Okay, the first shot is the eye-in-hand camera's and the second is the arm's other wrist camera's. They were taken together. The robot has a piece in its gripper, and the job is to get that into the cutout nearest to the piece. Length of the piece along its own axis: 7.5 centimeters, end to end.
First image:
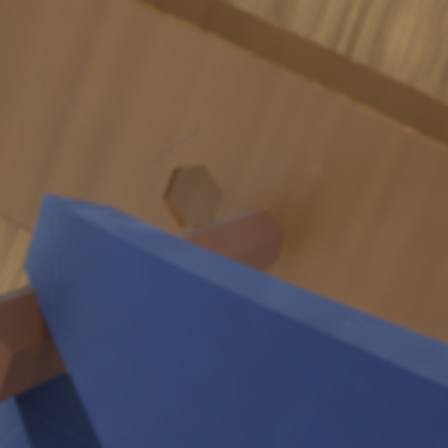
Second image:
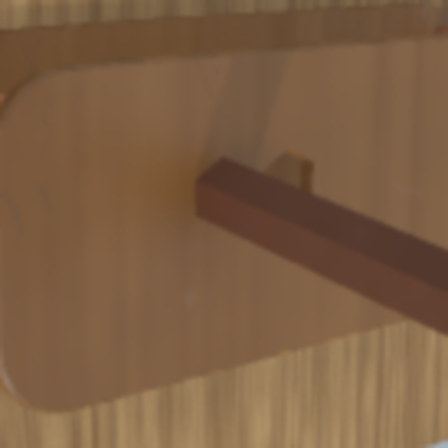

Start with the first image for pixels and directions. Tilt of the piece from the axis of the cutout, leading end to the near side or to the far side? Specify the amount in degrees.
9 deg to the far side
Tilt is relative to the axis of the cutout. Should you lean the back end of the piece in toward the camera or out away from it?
away
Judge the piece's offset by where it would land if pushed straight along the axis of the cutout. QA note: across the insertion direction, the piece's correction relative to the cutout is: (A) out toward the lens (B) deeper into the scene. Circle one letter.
B
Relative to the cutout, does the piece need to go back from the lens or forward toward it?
Back from the lens, 7.3 mm.
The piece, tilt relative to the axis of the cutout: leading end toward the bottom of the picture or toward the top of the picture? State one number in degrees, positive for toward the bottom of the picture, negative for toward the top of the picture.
-2
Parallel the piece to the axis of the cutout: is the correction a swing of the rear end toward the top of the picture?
yes
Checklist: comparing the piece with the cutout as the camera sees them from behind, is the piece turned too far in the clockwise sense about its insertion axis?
No
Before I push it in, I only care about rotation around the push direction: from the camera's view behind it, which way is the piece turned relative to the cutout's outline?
Counterclockwise
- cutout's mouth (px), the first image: (192, 196)
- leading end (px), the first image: (255, 239)
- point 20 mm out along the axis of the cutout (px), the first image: (106, 211)
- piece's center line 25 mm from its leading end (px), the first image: (191, 266)
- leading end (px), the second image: (222, 192)
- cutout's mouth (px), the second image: (288, 186)
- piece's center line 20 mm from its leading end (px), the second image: (350, 249)
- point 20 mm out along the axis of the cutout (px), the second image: (440, 220)
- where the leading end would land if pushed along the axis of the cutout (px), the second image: (217, 191)
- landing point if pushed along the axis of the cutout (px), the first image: (258, 238)
